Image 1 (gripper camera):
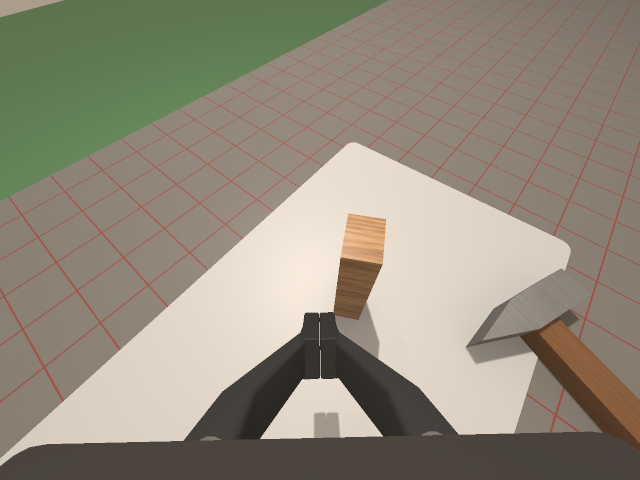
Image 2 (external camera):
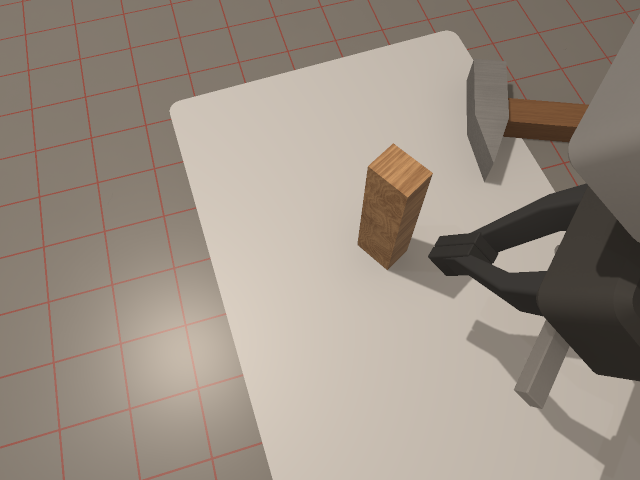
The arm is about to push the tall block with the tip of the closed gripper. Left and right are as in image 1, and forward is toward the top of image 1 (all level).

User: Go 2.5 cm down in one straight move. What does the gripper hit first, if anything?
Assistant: Nothing
